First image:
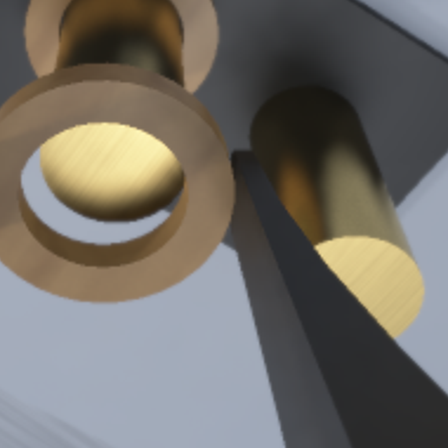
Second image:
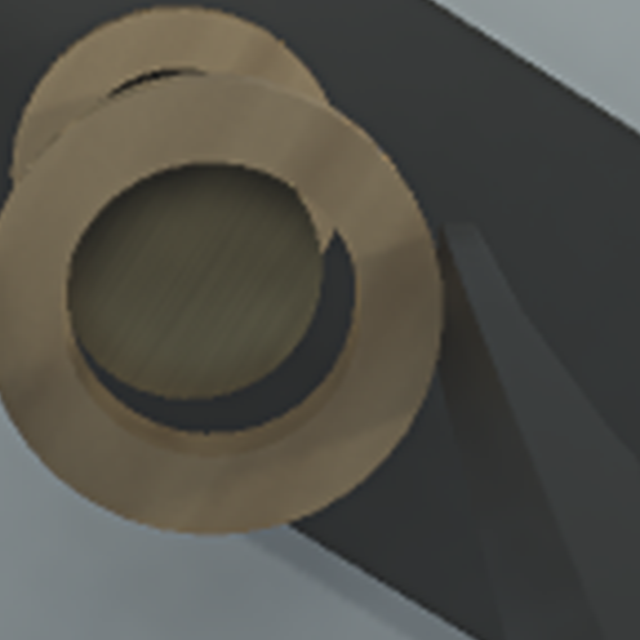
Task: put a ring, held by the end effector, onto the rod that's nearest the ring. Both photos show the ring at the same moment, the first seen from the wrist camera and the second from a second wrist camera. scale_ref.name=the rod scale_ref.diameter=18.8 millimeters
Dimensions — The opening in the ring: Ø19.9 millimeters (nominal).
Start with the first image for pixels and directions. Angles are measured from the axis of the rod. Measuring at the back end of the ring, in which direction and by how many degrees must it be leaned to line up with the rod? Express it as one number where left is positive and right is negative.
+2.2°
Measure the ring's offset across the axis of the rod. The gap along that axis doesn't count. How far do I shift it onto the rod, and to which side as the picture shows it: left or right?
1.3 mm to the right
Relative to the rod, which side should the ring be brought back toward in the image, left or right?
Right
